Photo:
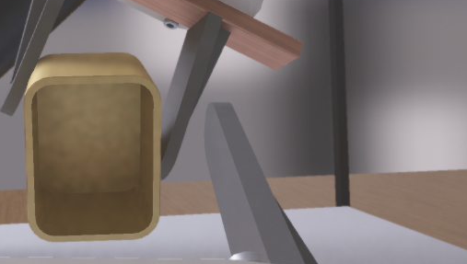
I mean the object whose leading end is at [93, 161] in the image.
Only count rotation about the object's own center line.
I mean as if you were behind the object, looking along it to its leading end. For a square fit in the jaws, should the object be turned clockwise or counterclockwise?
Counterclockwise
